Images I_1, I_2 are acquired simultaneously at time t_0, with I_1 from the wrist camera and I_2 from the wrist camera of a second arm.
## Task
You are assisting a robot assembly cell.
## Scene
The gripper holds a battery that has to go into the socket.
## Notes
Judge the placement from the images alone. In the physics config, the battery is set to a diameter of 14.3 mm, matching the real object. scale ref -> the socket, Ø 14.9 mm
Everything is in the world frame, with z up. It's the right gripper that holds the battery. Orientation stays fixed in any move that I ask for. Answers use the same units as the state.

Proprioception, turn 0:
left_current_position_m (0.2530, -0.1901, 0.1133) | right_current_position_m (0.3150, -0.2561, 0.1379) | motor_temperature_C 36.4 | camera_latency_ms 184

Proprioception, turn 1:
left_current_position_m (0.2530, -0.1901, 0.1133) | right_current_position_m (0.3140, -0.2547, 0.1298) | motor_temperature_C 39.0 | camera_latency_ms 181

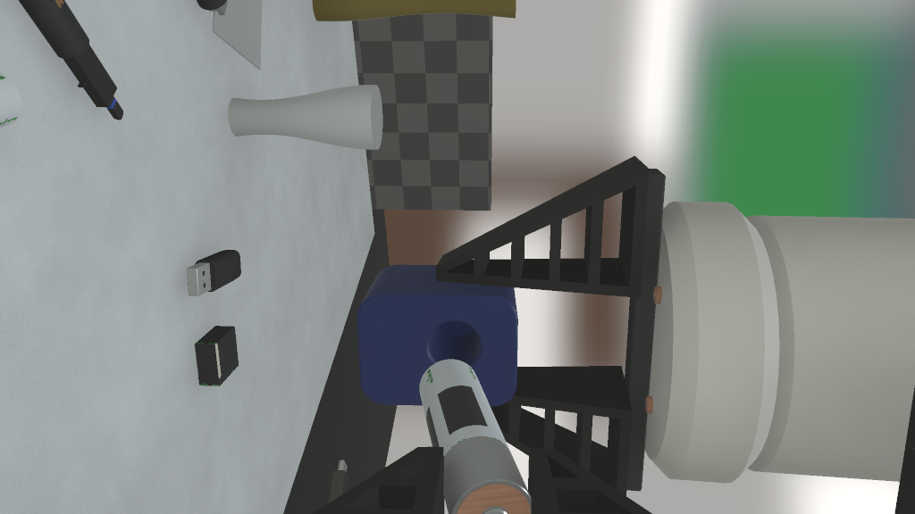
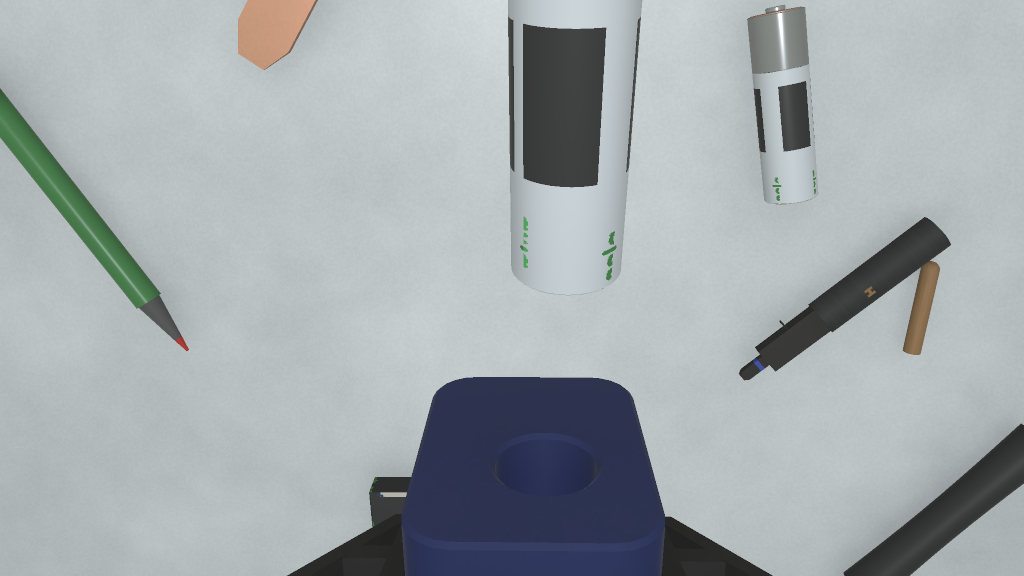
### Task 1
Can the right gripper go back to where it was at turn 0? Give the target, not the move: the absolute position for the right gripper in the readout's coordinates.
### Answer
(0.3150, -0.2561, 0.1379)
